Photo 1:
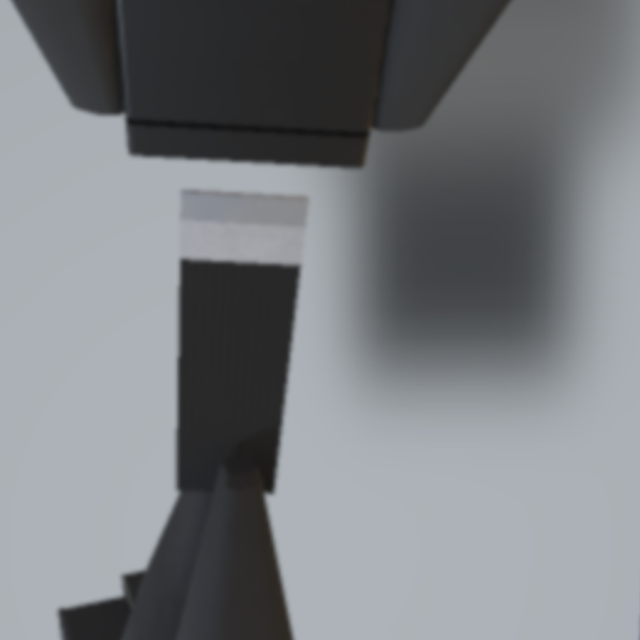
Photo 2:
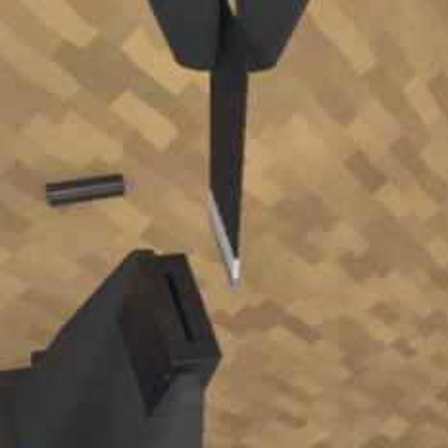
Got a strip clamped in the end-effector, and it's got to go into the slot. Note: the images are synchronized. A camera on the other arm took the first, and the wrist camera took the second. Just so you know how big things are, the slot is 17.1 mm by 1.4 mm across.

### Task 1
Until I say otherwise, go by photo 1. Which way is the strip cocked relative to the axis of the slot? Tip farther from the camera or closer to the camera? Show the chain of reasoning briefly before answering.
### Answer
Tip at (245, 194)
30 mm back along its center line: (233, 371)
If it were straight, that would be at (239, 330)
The difference has a component of 46.0 px closer to the camera
At about 5.48 px/mm, that's 46.0 / 5.48 = 8.4 mm
Its rear end leans asin(8.4 / 30) = 16° that way, so its tip points farther from the camera
Answer: farther
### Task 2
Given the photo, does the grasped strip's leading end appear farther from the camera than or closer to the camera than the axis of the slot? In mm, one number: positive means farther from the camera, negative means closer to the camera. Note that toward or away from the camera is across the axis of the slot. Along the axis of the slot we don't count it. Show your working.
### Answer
Photo 1: tip at (245, 194), slot at (248, 128)
Photo 2: tip at (222, 253), slot at (179, 305)
Let g be the gap along the axis, d the offset away from photo 1's camera, and s the offset to the right in photo 1
s ≈ 0.0 mm
In photo 1 it looks 8.1 mm out along the axis: 0.71 g - 0.71 d = 8.1
In photo 2 it looks 12.2 mm out along the axis: 0.62 g + 0.44 d + 0.64 s = 12.2
Solving: g = 16.2 mm, d = 4.8 mm
Answer: 4.8
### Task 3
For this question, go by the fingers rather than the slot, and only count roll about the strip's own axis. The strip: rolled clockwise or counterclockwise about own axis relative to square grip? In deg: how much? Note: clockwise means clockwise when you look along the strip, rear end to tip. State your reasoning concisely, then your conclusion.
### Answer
Across its tip, its midline runs from (180, 191) to (308, 198)
Square in the fingers, that would run from (183, 201) to (305, 187)
So it's rolled about 17° counterclockwise
Answer: 17° counterclockwise
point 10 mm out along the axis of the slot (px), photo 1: (245, 189)
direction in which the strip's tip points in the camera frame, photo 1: [0.08, -0.65, -0.76]
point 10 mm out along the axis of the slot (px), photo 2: (191, 275)
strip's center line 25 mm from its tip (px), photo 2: (224, 167)
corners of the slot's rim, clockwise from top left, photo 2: (164, 272), (171, 271), (195, 339), (188, 340)
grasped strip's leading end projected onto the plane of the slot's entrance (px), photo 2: (201, 303)
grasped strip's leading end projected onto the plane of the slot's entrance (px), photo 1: (249, 97)
